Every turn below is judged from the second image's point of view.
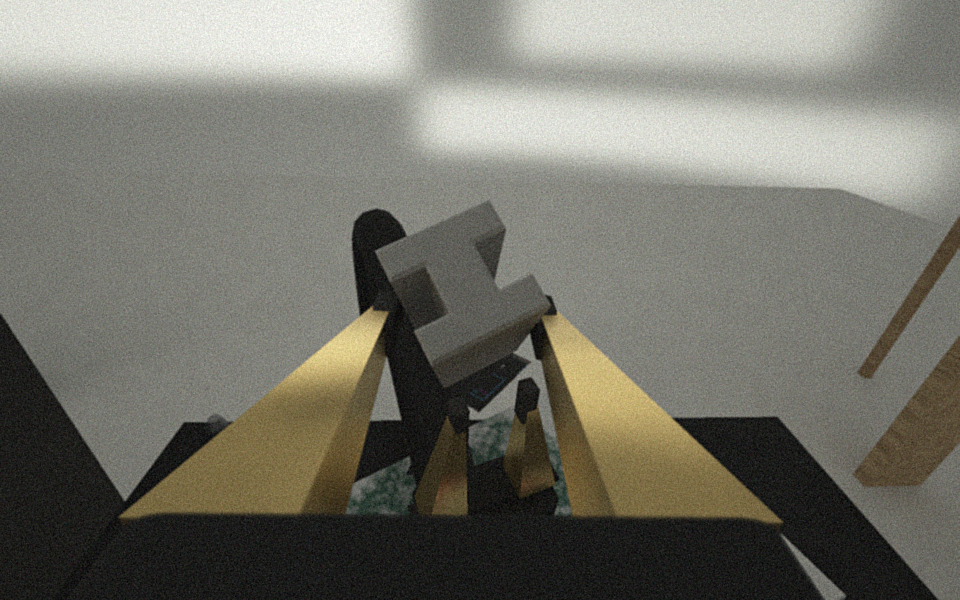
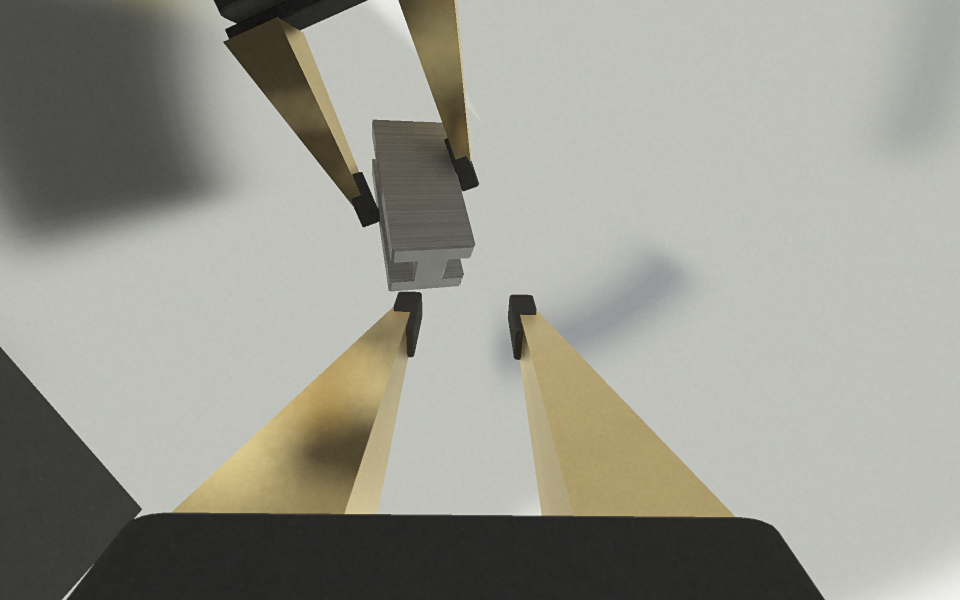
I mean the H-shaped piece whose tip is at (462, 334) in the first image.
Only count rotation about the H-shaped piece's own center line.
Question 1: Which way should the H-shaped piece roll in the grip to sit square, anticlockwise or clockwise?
Anticlockwise
